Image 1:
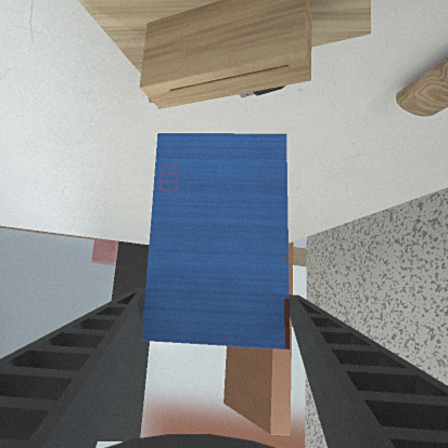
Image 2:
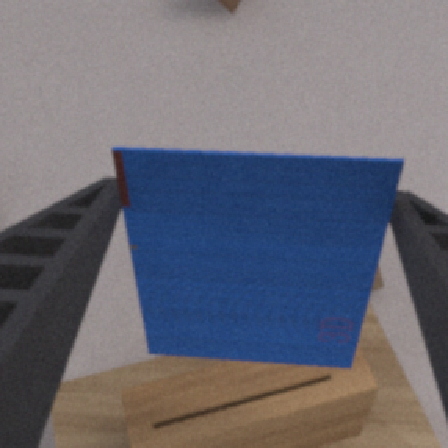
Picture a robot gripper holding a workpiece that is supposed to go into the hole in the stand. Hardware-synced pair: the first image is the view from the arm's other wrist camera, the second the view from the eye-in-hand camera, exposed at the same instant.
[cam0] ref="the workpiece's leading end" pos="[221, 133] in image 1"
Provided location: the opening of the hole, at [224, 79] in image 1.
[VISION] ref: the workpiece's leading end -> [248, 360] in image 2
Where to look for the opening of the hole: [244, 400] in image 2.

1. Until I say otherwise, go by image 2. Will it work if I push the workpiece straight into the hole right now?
Not yet. Twist the workpiece 20 deg anticlockwise, as seen from its back end. Then push it straight in.
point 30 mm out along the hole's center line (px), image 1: [220, 142]
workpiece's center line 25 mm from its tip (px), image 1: [219, 189]
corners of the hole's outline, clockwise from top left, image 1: [170, 90], [285, 65], [286, 68], [171, 91]
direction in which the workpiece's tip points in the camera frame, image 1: [0.06, -0.97, 0.25]
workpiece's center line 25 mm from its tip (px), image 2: [249, 314]
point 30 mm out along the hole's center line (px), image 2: [249, 352]
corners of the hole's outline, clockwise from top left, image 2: [156, 422], [327, 374], [328, 379], [157, 427]
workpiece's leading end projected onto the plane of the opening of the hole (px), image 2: [244, 400]
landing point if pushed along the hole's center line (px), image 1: [224, 79]
